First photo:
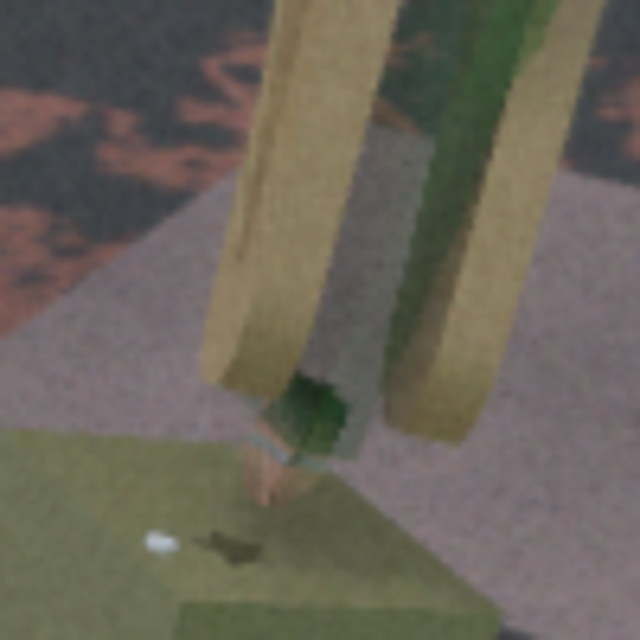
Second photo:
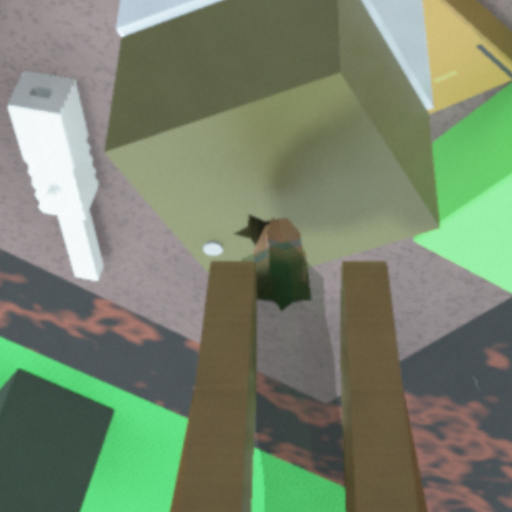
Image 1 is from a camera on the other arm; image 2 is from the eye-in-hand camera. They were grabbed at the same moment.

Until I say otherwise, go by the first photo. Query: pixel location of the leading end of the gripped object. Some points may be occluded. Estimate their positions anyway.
(263, 499)
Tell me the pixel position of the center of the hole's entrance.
(234, 550)
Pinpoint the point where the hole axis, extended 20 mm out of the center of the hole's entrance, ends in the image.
(326, 261)
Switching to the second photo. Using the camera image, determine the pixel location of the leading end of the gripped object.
(277, 224)
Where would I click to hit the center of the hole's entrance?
(262, 231)
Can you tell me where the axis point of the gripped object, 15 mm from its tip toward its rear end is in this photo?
(292, 355)
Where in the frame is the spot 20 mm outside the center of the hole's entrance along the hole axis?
(257, 403)
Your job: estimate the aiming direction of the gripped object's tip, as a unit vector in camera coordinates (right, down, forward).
[-0.10, -0.68, 0.73]
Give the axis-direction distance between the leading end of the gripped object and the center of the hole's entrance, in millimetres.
2 mm
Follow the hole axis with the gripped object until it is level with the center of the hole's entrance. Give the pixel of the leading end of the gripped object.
(278, 206)
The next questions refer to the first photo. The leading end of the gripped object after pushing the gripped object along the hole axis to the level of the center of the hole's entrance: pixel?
(253, 532)
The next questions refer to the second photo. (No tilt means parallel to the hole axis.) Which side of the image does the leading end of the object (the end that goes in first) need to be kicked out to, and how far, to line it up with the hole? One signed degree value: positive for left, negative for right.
-6°
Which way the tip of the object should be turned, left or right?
It should be turned to the right.
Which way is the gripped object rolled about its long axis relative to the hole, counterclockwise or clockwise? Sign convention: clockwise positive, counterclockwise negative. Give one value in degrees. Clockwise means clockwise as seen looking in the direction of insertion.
-2
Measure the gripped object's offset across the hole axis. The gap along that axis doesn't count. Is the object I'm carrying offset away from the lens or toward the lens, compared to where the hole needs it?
It's offset toward the lens.
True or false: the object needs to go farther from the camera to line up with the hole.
True
